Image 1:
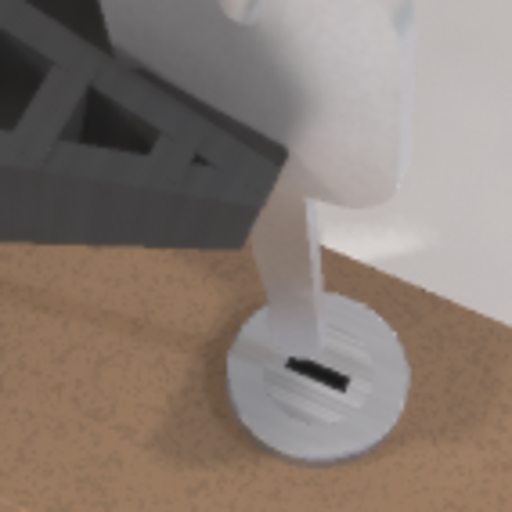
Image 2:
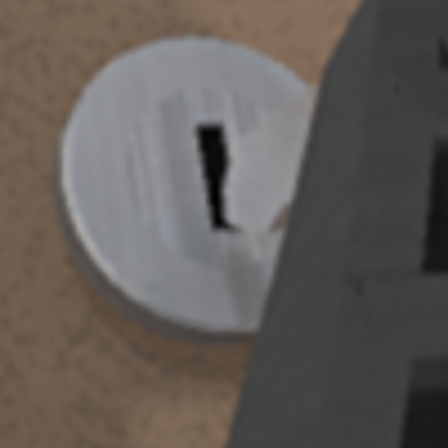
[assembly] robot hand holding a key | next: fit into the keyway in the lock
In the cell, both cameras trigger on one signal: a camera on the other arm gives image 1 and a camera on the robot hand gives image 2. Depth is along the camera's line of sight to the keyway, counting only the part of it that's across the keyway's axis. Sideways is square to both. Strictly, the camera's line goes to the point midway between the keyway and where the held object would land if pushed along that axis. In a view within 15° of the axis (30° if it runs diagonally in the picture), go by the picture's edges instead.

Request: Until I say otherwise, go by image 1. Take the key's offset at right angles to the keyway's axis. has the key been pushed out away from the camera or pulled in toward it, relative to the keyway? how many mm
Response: pushed out away from the camera, 1 mm
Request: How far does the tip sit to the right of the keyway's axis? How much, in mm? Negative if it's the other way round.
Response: -4
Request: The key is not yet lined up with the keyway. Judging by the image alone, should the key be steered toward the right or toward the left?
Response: Toward the right
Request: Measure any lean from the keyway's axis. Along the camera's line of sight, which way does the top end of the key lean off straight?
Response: Away from the camera
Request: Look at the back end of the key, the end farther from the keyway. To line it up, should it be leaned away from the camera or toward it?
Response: Toward it
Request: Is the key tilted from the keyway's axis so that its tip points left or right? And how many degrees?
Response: right, 11 degrees
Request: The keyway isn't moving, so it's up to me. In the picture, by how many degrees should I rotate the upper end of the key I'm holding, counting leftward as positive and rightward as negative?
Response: -11°
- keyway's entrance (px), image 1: (318, 372)
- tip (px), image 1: (294, 349)
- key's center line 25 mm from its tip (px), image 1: (278, 224)
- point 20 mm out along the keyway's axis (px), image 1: (340, 292)
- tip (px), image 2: (240, 205)
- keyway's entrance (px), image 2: (217, 176)
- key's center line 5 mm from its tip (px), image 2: (268, 190)
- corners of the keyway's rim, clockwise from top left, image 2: (193, 124), (223, 123), (242, 229), (211, 231)
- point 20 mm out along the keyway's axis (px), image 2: (324, 43)
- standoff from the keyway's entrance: 3 mm
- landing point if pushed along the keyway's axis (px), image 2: (224, 223)
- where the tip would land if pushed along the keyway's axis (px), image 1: (292, 360)
